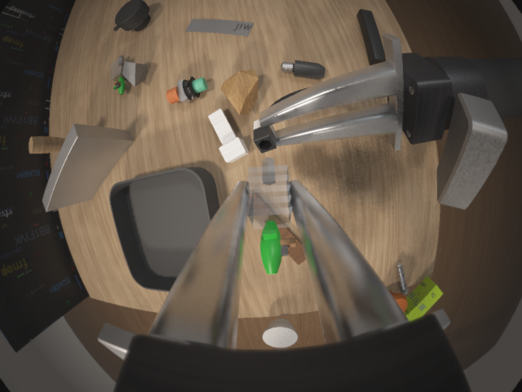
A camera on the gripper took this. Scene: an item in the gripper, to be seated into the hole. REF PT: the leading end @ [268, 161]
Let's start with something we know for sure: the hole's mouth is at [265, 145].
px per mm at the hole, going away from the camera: 1.1
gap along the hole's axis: 12.2 mm
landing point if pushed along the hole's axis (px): [267, 148]
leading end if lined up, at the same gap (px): [265, 157]
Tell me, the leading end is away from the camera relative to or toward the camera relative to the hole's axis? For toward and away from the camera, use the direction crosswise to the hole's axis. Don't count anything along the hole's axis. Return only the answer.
away
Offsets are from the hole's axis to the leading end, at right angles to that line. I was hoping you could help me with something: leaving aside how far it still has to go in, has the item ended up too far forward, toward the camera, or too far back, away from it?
back
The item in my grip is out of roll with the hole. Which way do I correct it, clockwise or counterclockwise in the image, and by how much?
Counterclockwise, by 20°.
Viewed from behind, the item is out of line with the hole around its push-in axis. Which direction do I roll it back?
Counterclockwise
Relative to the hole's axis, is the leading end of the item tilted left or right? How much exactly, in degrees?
1° right
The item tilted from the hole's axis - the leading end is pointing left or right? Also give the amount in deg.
1° right
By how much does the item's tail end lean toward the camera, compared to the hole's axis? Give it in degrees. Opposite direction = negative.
-8
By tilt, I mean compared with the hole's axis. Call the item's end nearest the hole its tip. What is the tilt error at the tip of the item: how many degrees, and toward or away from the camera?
8° toward the camera
